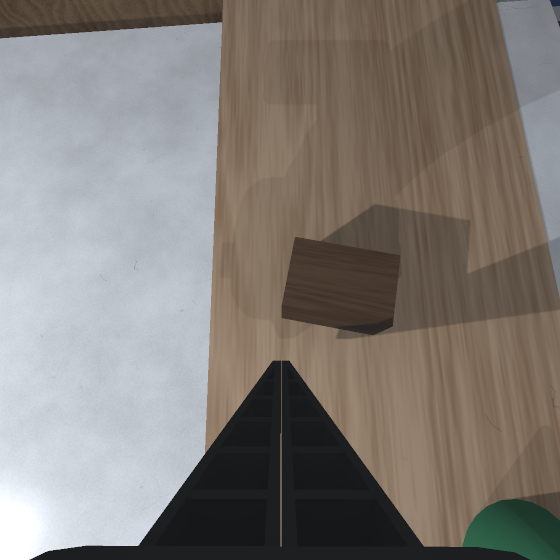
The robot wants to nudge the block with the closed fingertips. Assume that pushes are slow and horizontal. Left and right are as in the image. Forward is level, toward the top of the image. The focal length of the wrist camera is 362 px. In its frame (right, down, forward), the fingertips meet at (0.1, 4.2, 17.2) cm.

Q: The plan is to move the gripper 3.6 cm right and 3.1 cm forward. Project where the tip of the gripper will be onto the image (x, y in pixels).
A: (354, 302)

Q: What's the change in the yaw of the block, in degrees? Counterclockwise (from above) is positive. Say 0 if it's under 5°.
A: 23

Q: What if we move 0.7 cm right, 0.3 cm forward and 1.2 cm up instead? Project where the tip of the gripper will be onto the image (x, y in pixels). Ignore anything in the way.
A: (297, 360)

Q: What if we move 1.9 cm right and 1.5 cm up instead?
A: (325, 366)
